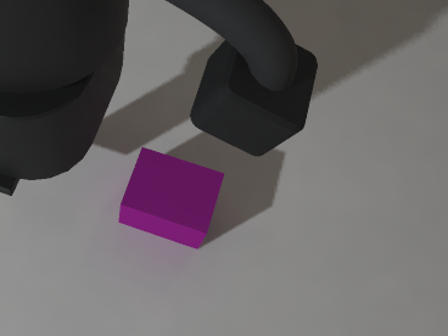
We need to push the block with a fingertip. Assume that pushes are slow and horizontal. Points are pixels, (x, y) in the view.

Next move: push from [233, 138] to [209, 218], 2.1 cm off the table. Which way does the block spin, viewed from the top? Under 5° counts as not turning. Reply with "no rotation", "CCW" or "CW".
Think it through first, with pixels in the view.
In the view, it goes mostly down.
The center of mass is at [170, 198]. Projected to the push's height, it's at [171, 193].
The push's line passes right of the center of mass.
Pushing down, right of the center of mass, turns it clockwise.
Answer: CW
